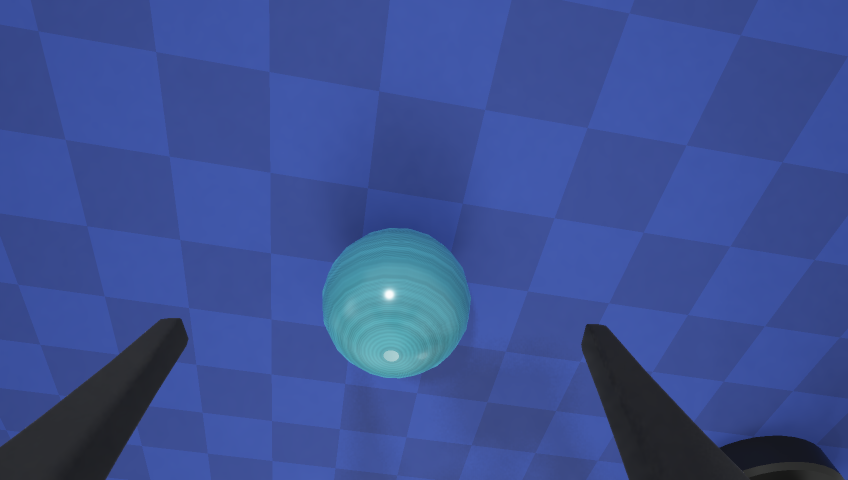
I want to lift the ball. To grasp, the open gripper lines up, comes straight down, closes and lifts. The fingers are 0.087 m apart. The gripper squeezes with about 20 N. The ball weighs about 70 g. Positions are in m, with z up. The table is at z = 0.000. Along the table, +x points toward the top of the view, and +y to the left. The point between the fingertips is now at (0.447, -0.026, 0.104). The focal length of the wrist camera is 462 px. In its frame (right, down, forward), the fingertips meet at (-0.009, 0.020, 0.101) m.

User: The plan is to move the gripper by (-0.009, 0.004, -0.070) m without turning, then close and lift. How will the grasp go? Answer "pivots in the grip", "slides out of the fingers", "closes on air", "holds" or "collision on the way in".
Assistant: closes on air

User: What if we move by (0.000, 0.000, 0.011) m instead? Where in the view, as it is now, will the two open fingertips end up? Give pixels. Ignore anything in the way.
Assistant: (160, 366) and (598, 373)

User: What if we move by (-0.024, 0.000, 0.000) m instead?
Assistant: (211, 401) and (565, 407)

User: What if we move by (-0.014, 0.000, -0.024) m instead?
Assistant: (238, 306) and (550, 310)
